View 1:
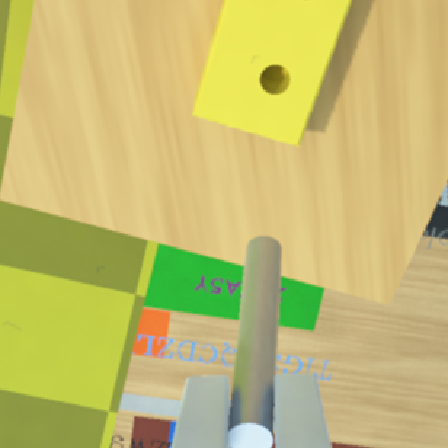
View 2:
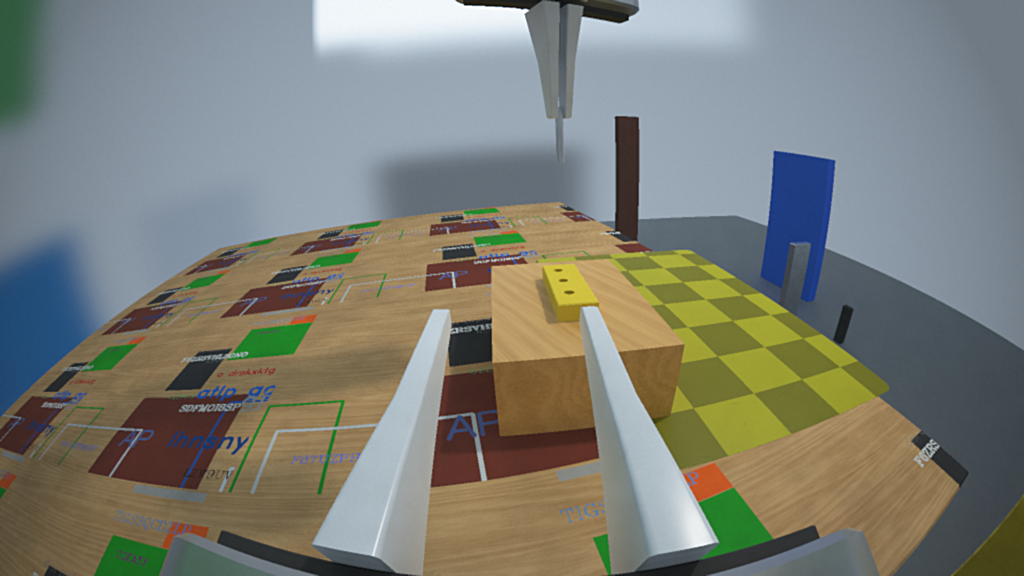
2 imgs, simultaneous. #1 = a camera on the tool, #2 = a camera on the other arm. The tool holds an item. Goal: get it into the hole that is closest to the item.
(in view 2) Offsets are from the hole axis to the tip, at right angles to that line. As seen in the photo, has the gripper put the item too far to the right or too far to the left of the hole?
It has put it too far to the right.

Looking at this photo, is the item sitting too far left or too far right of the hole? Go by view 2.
It's sitting too far right.

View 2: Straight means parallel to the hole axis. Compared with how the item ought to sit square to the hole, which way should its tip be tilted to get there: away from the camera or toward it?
Away from the camera

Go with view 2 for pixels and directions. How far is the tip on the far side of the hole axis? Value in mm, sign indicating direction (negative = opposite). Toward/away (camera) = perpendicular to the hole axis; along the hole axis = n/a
+0.5
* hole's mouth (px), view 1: [275, 79]
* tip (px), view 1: [264, 250]
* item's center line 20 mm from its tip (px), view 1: [258, 329]
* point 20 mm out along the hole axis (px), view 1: [276, 111]
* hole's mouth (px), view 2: [558, 270]
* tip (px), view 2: [560, 163]
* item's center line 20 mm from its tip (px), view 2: [559, 136]
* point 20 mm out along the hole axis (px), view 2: [557, 245]
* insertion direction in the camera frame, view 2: [0.05, 0.92, 0.39]
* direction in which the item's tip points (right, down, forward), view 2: [0.04, 0.96, 0.29]
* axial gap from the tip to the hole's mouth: 83.1 mm
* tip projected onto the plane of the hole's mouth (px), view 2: [562, 270]
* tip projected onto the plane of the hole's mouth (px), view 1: [260, 74]
